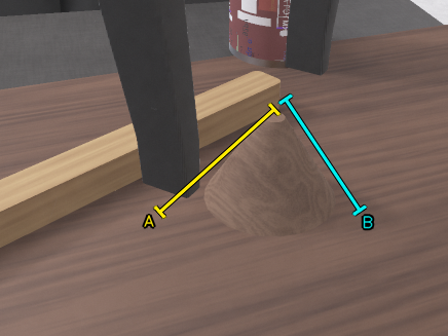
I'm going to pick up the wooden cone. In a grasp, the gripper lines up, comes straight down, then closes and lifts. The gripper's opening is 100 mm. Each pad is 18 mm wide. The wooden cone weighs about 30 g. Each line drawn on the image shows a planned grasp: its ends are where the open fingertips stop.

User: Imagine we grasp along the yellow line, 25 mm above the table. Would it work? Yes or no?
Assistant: No
